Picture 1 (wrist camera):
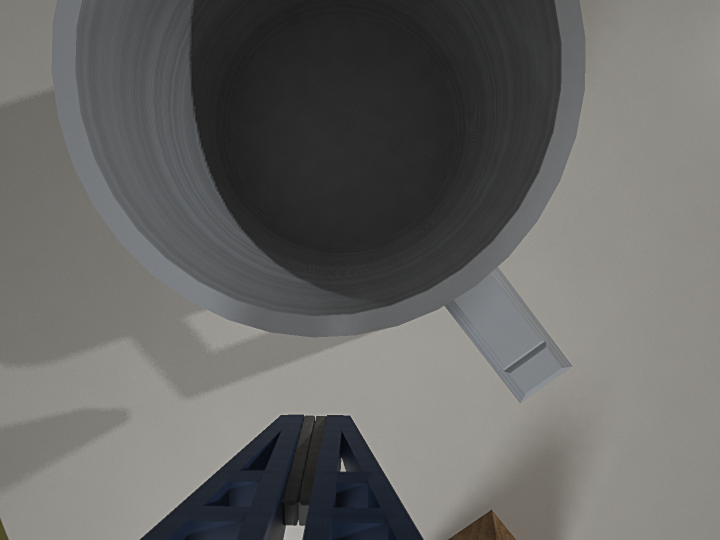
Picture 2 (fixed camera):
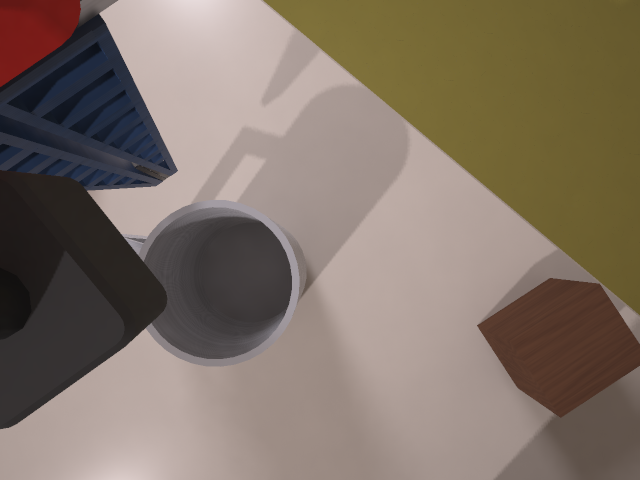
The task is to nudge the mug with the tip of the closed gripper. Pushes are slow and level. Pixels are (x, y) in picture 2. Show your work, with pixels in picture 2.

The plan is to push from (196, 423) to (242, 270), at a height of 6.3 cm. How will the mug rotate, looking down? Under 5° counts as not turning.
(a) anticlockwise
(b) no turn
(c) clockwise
Center of mass: (231, 272)
Looking along the push, its line passes 1.0 cm right of the center of mass.
Pushing on the right turns it counterclockwise.
Answer: a
